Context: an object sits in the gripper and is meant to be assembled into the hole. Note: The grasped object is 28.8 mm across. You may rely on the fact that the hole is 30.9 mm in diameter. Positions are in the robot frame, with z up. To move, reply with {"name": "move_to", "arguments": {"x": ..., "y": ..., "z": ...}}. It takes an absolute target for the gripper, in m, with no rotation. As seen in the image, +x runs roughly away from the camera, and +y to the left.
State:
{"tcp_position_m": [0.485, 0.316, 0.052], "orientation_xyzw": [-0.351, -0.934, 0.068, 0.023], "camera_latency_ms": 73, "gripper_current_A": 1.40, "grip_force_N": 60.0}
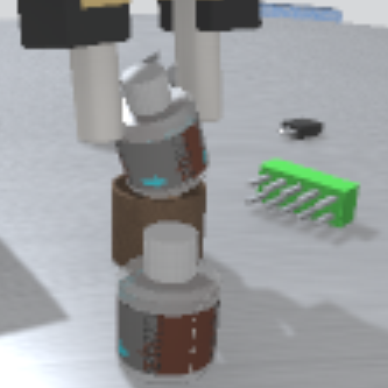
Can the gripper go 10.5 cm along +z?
{"name": "move_to", "arguments": {"x": 0.485, "y": 0.316, "z": 0.157}}
